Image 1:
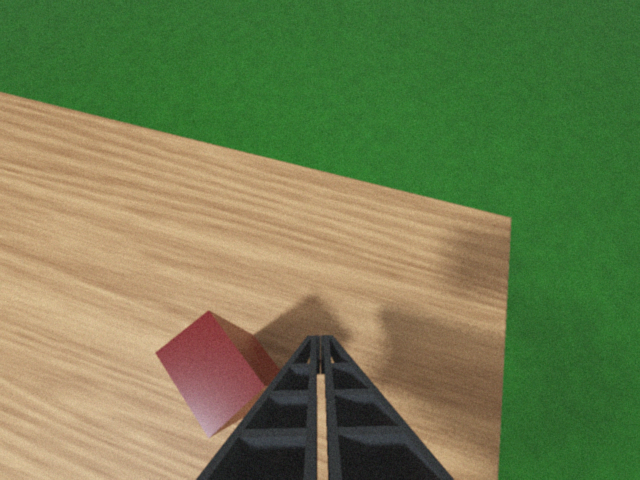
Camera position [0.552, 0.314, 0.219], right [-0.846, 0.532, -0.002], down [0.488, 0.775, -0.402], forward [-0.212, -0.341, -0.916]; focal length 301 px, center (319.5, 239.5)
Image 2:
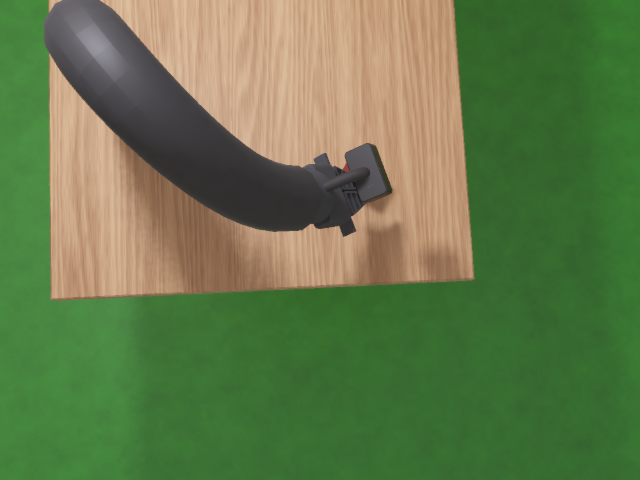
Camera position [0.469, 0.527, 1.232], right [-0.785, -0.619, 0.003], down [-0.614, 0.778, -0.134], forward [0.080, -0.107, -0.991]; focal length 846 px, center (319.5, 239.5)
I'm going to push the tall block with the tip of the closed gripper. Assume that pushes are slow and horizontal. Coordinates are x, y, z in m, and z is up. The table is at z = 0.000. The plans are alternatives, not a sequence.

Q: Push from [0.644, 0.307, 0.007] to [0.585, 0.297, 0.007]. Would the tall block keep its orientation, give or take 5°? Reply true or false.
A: false

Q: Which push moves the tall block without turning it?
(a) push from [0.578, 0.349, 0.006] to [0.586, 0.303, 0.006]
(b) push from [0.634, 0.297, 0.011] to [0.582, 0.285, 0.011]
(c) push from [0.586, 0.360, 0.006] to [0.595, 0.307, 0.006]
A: (a)
